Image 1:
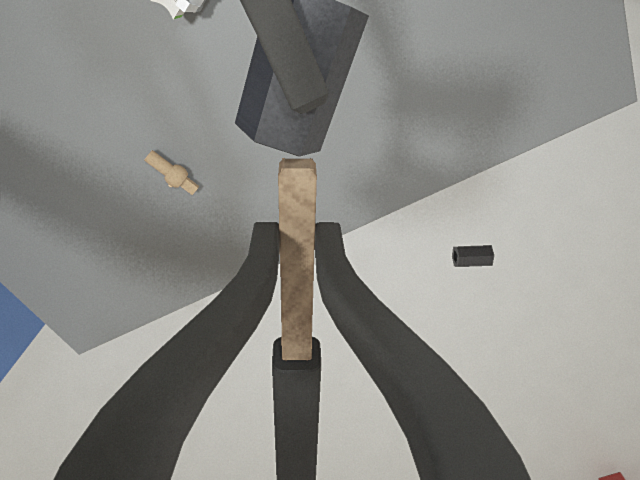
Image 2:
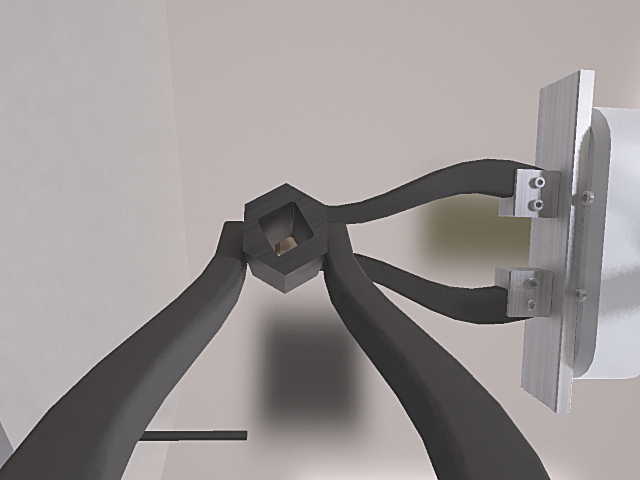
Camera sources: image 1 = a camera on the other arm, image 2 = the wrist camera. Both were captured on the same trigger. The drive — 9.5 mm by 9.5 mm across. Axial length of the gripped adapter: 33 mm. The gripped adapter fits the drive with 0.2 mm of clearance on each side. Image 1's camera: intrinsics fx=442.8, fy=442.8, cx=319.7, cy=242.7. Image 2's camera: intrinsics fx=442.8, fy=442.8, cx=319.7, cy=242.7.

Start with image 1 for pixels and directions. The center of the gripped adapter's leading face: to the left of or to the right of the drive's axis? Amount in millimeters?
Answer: 5 mm left
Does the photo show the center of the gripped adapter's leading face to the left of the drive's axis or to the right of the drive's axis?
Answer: Left
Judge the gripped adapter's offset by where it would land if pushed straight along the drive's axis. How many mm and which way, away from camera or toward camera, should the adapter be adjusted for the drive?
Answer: 2 mm toward the camera.
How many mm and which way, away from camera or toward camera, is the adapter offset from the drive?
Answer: 2 mm away from the camera.
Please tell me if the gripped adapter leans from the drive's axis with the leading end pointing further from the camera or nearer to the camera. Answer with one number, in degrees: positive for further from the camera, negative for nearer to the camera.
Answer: -4
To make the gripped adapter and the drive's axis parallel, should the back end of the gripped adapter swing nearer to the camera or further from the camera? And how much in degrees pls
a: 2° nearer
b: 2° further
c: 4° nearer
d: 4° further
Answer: c
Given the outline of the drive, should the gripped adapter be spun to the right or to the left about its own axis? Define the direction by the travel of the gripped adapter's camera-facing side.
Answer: Left
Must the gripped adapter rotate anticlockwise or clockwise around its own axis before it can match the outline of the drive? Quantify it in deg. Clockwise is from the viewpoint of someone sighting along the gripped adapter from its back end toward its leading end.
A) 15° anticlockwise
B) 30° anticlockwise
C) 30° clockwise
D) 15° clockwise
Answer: C
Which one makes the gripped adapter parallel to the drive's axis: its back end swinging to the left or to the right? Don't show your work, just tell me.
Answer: Left
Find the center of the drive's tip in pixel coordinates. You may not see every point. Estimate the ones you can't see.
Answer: [297, 163]
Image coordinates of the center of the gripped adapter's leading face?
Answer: [278, 138]
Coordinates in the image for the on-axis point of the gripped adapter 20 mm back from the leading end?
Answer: [303, 55]
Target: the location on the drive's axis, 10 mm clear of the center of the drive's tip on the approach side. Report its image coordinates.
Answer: [297, 124]
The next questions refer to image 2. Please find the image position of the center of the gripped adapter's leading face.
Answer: [285, 257]
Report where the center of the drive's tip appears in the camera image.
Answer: [290, 240]
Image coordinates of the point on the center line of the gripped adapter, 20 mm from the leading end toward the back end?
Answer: [285, 241]
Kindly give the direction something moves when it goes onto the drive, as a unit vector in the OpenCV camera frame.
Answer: [-0.15, -0.07, 0.99]
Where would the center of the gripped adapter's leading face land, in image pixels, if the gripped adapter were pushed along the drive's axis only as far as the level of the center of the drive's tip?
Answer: [284, 255]
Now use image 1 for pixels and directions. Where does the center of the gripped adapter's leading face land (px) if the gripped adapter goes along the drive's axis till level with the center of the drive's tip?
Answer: [278, 160]
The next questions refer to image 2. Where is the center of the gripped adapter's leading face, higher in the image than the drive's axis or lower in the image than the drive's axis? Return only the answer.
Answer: Lower
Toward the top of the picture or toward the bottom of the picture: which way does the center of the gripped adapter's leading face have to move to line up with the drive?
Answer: Up
